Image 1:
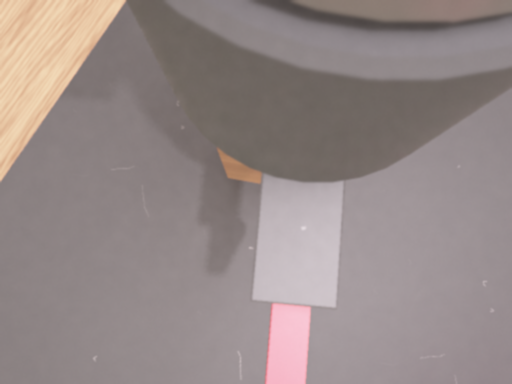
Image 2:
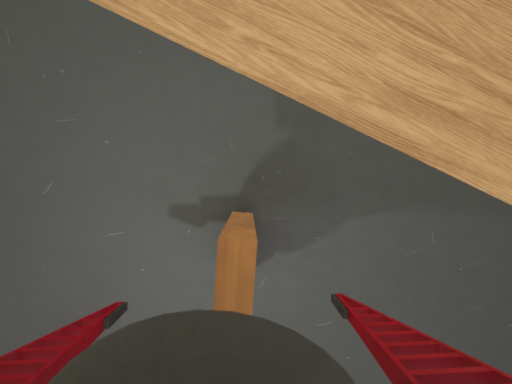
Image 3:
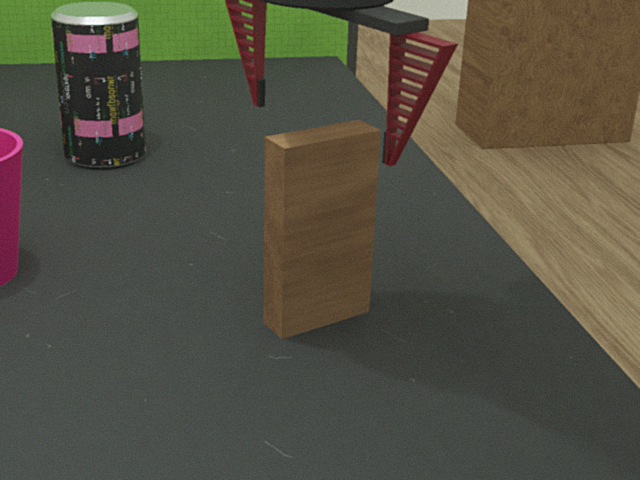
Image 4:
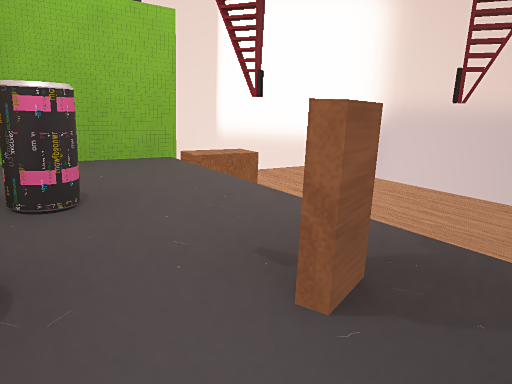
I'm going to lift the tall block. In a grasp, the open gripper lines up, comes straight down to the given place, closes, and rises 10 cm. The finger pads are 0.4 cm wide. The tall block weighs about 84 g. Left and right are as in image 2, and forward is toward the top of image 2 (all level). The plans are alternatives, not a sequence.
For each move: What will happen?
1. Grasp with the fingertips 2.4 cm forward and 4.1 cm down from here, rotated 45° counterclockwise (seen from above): It slips out as the fingers close.
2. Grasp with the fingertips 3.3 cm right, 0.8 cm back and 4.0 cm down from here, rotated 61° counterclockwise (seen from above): The fingers miss it, and close on air.
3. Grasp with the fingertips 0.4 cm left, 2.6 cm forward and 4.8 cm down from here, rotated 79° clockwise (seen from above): A finger hits the tall block on the way in.
